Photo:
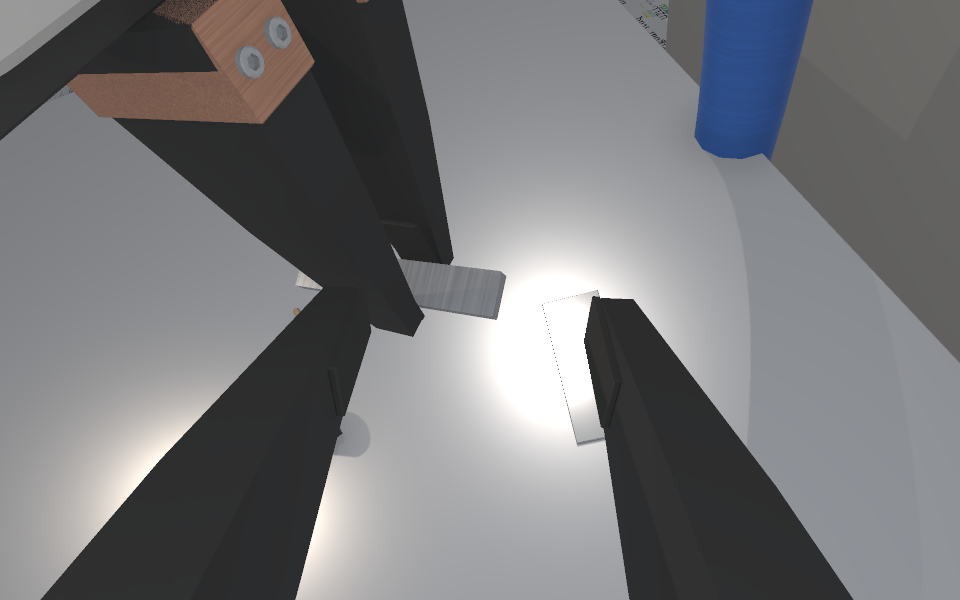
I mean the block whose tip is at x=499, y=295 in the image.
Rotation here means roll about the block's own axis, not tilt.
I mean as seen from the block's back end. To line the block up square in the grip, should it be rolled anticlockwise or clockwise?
Anticlockwise
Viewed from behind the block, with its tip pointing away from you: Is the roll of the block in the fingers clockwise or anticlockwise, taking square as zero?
Clockwise
